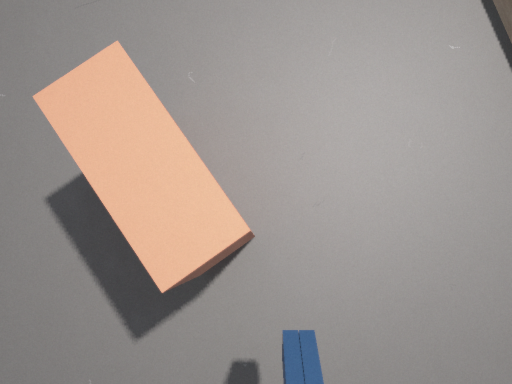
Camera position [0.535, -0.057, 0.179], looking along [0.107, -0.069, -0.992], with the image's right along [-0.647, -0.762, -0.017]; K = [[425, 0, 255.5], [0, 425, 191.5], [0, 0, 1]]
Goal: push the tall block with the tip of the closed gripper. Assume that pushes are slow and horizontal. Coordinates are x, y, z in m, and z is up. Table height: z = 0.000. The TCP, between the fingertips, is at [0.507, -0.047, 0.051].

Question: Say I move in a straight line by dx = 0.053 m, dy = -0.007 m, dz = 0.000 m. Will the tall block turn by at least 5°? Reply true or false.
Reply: true

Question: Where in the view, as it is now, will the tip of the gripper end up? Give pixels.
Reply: [199, 189]

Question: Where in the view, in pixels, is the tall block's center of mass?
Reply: [166, 180]
